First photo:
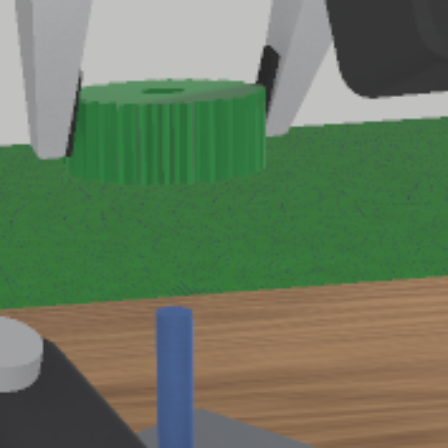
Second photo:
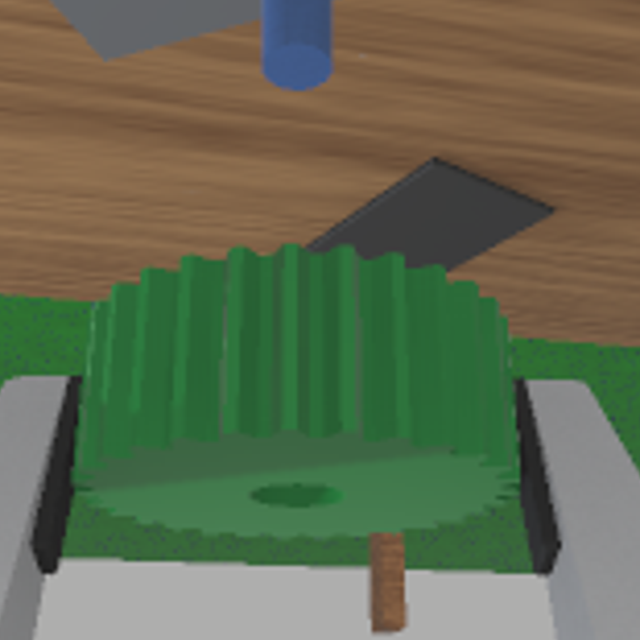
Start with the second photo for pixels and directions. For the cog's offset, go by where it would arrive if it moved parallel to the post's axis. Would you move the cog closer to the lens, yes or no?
Yes
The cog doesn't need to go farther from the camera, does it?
No, it doesn't.
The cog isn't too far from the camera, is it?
Yes, it is.
